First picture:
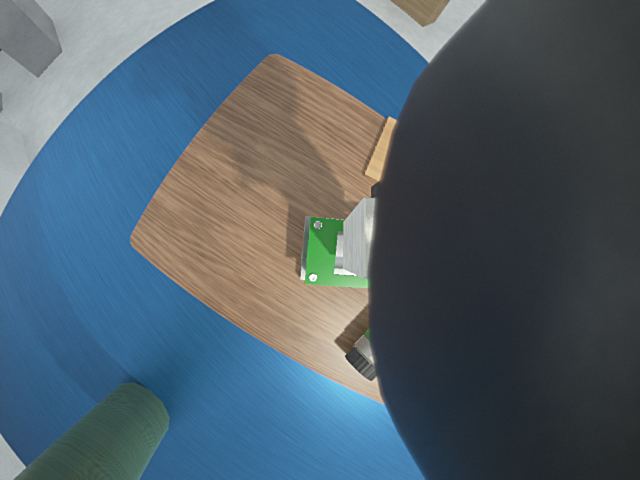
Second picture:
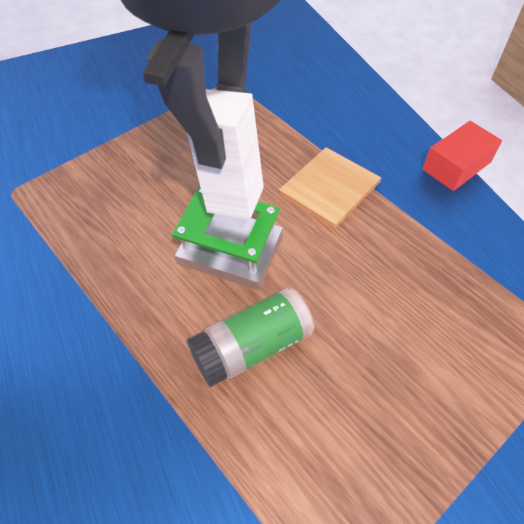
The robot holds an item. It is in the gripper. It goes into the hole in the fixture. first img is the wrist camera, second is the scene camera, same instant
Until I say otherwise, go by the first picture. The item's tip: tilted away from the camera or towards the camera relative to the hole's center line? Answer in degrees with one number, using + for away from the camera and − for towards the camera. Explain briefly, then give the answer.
If it were straight, the item would be seen about 17° from end-on
It's seen about 11° from end-on
Its rear end leans 17 - 11 = 6° towards the camera, so its tip points away from the camera
Final answer: 6
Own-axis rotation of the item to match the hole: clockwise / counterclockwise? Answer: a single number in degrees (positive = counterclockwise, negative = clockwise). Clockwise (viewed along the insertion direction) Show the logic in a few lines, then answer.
Across its tip, its midline runs from x=366, y=268 to x=366, y=223
Matched to the hole, that would run from x=364, y=268 to x=367, y=223
So it's rolled about 4° counterclockwise
Final answer: -4
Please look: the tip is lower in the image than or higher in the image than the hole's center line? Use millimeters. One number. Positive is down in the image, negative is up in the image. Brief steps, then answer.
Tip at x=366, y=245, hole at x=357, y=254
Gap along the axis ≈ 17.1 mm
Pushed straight in, it lands at x=359, y=244
Its miss has a component of 10.7 px up in the image
Scale that way ≈ 1.34 px/mm
Offset = 10.7 / 1.34 = 8.0 mm
Final answer: -8.0
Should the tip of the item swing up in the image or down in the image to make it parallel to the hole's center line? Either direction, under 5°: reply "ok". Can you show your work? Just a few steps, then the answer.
Tip at x=366, y=245
10 mm back along its center line: x=369, y=245
If it were straight, that would be at x=370, y=246
The difference has a component of 1.0 px up in the image
At about 1.54 px/mm, that's 1.0 / 1.54 = 0.6 mm
Its rear end leans asin(0.6 / 10) = 3° that way, so its tip points down in the image
Final answer: ok
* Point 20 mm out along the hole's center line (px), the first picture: x=364, y=257
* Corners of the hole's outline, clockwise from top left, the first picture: x=338, y=231, x=379, y=235, x=375, y=277, x=333, y=274
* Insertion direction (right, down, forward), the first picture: [-0.12, -0.04, 0.99]
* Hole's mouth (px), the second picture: x=231, y=222
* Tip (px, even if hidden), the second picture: x=235, y=200
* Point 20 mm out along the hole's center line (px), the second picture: x=229, y=205
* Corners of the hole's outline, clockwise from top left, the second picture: x=220, y=200, x=260, y=211, x=244, y=245, x=202, y=233
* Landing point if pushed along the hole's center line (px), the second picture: x=237, y=214
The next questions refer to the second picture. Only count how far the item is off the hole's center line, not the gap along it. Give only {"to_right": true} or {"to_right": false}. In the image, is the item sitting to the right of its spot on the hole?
{"to_right": true}
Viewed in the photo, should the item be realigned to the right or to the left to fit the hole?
Left
